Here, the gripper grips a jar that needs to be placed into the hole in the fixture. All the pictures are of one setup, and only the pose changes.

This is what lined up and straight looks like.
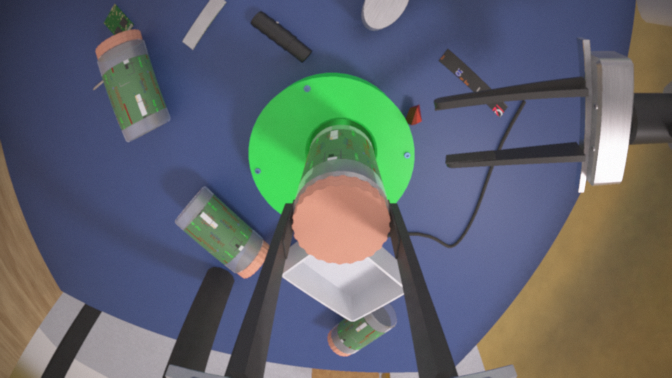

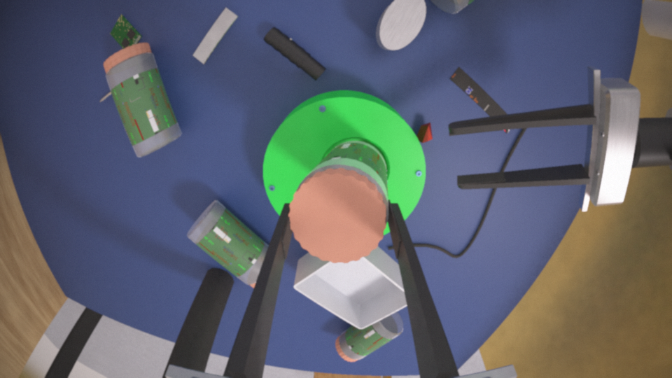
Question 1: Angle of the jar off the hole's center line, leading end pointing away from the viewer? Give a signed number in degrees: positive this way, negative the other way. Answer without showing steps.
11
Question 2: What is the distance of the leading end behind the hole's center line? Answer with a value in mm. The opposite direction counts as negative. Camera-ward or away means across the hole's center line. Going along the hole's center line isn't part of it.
-2.4
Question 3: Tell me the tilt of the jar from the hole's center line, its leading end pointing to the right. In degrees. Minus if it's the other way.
7
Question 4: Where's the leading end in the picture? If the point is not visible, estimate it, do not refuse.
(355, 171)
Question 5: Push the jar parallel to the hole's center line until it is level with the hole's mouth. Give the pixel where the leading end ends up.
(354, 168)

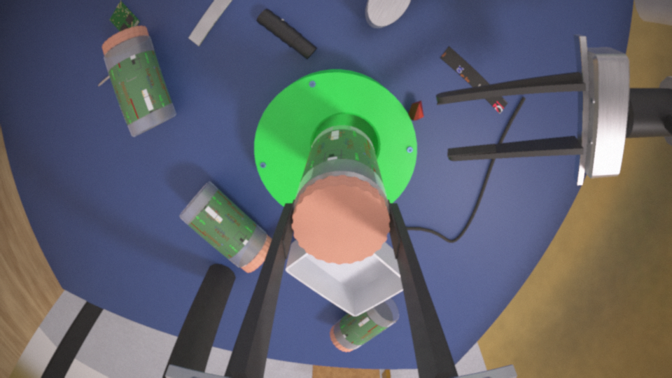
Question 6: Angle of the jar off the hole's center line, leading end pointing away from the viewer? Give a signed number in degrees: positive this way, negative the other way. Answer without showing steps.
0
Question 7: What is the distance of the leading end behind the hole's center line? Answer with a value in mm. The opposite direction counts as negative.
3.4
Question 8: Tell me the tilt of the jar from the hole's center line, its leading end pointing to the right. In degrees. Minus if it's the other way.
1
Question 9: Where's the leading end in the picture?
(342, 155)
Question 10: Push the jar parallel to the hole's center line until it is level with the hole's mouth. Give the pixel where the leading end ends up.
(342, 150)
